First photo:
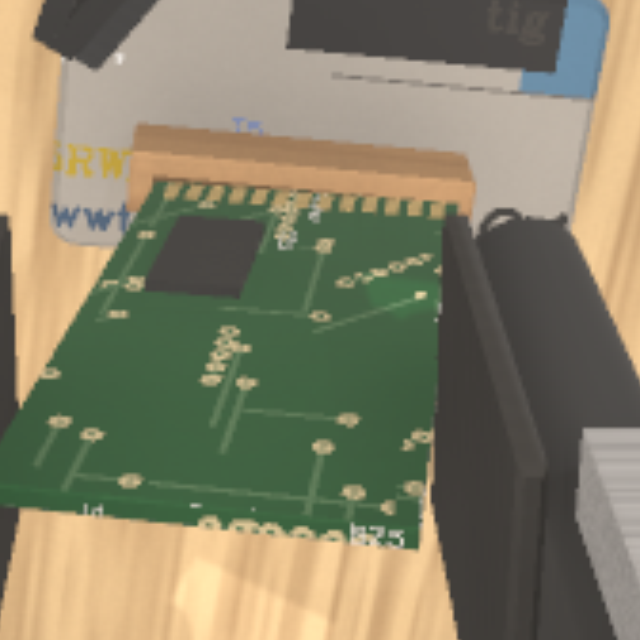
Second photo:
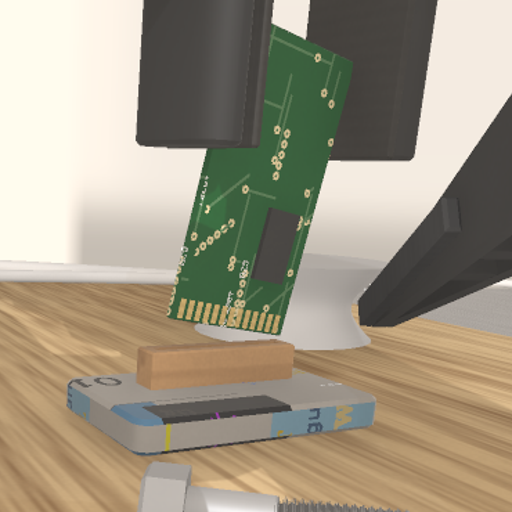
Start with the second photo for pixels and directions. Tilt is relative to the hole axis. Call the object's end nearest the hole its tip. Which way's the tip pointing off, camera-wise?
Toward the camera.
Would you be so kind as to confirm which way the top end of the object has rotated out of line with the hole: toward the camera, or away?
Away
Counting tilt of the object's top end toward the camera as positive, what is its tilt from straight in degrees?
-3.8°
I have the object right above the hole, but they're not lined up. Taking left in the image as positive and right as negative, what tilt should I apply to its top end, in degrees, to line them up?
10.0°
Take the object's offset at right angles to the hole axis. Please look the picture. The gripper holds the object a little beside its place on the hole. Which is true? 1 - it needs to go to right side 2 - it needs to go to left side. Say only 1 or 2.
2
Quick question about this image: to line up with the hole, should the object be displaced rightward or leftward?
It should be displaced leftward.
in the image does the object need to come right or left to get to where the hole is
left
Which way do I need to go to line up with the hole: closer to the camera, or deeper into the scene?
Deeper into the scene.
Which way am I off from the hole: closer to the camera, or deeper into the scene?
Closer to the camera.
